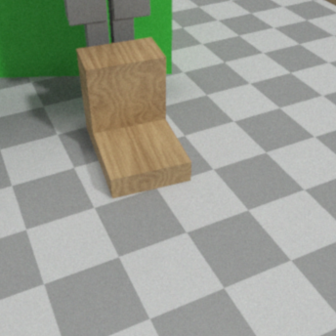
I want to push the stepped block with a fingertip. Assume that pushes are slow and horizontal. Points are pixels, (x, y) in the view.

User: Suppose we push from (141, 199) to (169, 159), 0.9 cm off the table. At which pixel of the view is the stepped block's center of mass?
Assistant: (128, 111)

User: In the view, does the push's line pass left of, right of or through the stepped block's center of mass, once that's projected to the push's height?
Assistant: Right of it

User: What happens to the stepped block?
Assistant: It slides, and turns counterclockwise by about 15° (seen from above).
